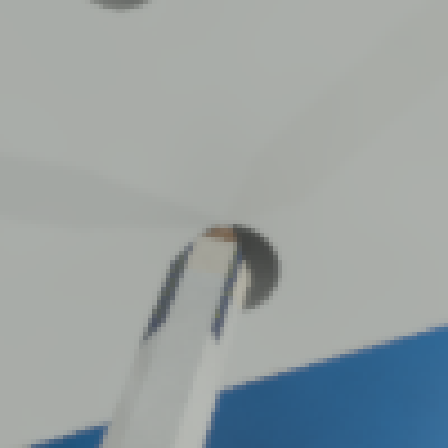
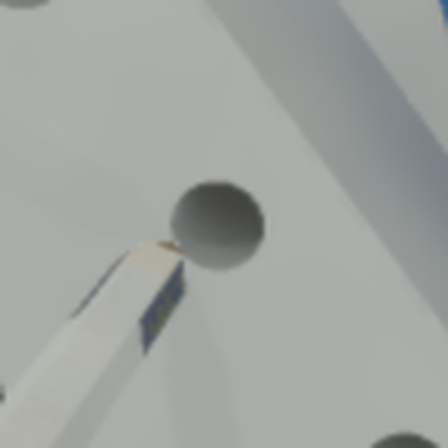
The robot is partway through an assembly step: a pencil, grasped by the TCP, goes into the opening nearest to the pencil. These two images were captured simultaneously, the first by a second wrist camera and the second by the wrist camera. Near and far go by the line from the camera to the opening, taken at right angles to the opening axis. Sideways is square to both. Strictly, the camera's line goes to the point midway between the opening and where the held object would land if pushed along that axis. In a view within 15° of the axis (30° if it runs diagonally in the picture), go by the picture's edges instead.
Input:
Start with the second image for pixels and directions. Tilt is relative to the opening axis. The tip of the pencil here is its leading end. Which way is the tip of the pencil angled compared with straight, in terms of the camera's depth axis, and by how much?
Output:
Away from the camera, 2.2°
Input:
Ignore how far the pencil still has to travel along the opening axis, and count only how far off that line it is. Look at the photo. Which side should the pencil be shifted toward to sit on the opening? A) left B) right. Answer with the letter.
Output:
B
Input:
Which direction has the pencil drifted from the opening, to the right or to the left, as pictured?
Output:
It has drifted to the left.
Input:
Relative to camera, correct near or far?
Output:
Near
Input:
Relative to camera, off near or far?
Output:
Far
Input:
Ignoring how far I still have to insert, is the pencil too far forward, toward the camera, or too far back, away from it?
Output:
It's too far back.
